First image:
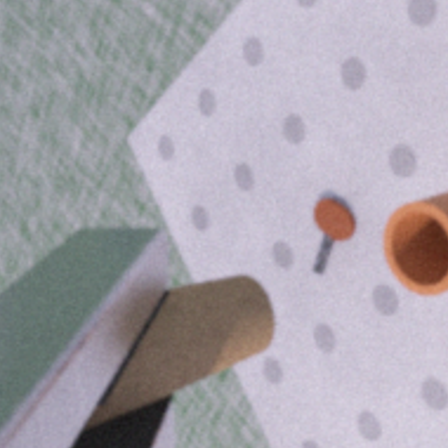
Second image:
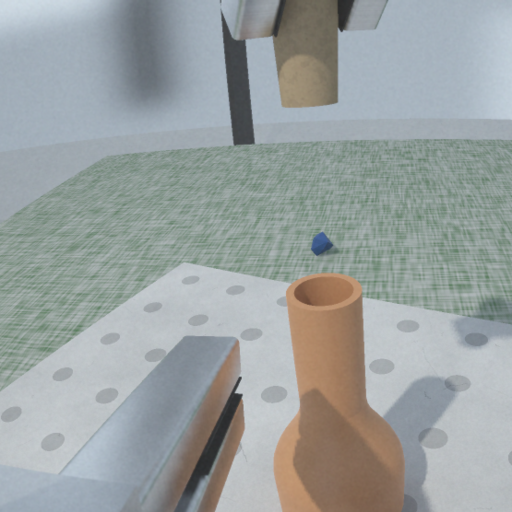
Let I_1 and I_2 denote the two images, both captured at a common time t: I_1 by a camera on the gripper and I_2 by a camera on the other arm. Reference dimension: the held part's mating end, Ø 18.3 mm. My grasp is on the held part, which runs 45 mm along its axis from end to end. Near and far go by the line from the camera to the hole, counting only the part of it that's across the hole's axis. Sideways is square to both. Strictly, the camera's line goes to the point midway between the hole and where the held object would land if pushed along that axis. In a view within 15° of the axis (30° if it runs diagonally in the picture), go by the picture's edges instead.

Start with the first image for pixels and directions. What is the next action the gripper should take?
Swing the held part's rear end 2.1° toward the bottom of the picture and 2.2° toward the viewer, pivoting on its tip. Then guide it straight in.
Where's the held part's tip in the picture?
(248, 313)
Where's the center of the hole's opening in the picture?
(421, 249)
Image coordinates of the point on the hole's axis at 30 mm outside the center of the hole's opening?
(345, 277)
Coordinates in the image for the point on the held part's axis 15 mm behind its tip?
(185, 334)
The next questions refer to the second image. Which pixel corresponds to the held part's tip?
(310, 103)
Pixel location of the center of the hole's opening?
(323, 290)
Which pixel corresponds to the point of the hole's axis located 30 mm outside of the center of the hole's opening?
(317, 202)
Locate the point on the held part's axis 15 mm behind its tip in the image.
(306, 51)
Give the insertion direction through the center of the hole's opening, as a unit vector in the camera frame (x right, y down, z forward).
[0.04, 0.89, 0.45]
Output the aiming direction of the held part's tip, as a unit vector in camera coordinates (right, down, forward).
[0.05, 0.91, 0.41]
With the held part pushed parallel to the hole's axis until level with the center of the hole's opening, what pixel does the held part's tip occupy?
(323, 290)
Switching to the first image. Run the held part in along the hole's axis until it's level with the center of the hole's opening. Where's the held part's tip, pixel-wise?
(421, 249)
